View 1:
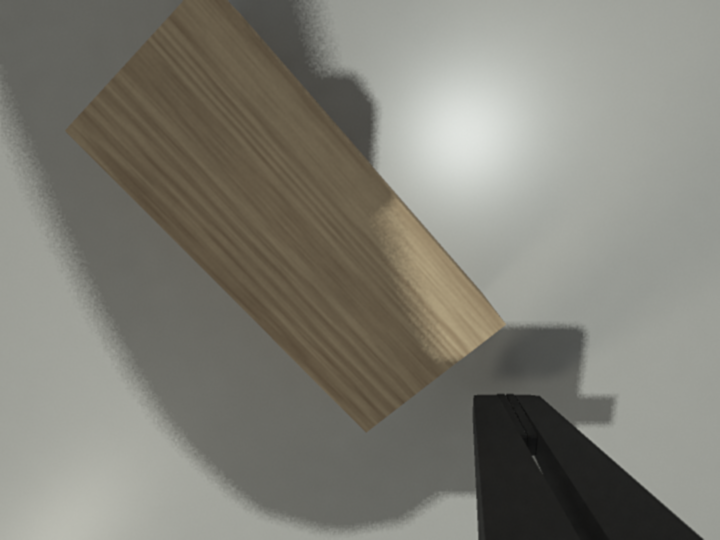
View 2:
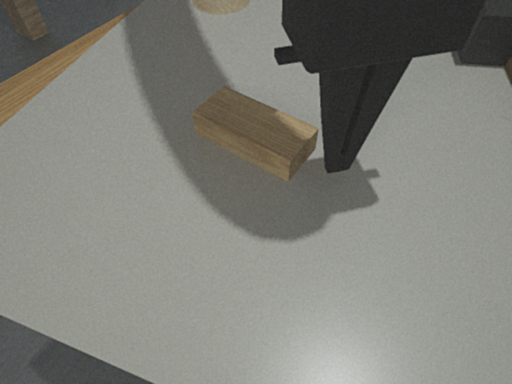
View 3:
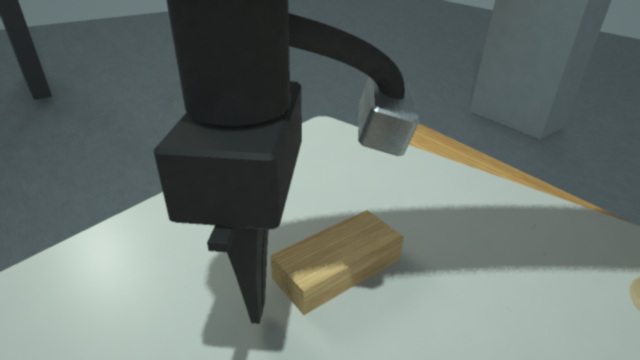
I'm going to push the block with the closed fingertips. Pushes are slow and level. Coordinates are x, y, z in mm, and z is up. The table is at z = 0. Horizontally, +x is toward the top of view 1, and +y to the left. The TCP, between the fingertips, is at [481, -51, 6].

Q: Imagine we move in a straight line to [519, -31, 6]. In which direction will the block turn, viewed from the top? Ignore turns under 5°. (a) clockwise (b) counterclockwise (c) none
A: b

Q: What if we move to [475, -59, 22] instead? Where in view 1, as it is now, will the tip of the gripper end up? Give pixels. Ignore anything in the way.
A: [550, 459]

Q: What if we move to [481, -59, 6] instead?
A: [534, 402]
